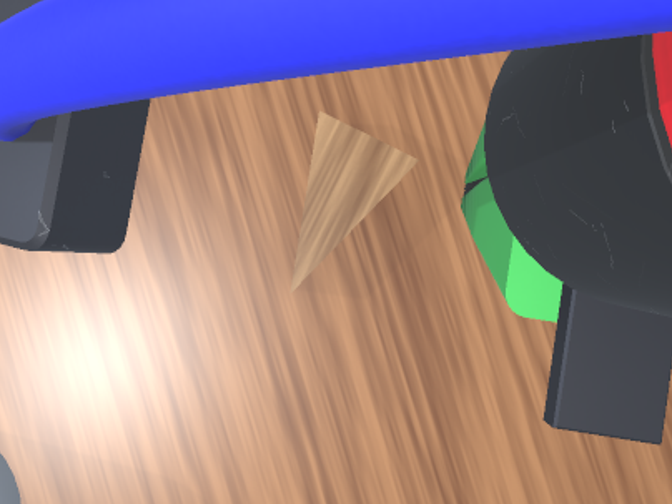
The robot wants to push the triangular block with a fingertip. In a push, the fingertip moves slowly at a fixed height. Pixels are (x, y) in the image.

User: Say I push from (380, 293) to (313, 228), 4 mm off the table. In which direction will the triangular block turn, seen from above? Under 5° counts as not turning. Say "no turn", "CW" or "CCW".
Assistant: CW
